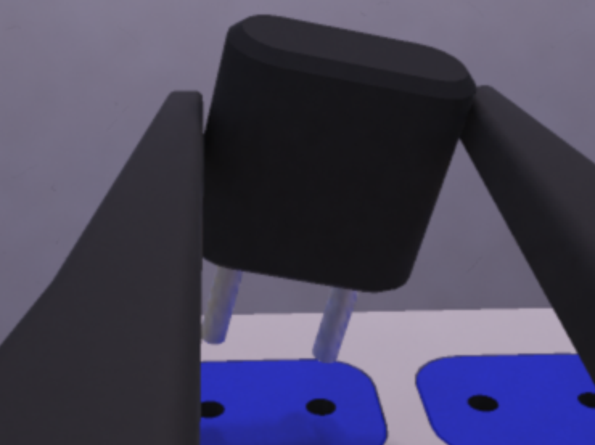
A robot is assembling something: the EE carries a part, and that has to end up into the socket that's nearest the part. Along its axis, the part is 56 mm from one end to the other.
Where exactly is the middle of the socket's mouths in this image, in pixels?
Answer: [265, 408]
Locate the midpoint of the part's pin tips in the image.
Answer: [268, 347]
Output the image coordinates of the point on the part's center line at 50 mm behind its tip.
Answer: [345, 82]
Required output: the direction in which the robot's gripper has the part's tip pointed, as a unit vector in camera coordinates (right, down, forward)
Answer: [-0.21, 0.88, 0.43]
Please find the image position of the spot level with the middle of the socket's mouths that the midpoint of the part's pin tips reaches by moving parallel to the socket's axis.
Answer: [268, 411]
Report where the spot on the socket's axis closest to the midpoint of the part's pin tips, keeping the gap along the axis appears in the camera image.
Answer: [264, 344]
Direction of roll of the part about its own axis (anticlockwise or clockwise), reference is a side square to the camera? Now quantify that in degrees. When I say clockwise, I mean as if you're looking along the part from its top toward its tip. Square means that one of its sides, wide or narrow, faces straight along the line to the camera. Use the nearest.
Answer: anticlockwise, 13°
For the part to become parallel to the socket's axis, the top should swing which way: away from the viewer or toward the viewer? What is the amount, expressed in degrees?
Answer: away, 11°
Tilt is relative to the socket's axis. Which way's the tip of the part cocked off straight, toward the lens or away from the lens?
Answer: Away
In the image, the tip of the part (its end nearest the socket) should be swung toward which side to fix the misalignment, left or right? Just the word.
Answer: right
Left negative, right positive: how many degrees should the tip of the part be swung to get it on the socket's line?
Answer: 13°
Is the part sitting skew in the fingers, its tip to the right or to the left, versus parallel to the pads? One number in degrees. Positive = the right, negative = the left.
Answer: -12
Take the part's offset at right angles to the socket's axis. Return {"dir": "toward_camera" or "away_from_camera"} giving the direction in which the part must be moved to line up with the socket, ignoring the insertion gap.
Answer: {"dir": "away_from_camera"}
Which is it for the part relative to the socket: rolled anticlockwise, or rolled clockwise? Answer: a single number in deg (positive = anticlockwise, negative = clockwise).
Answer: 0
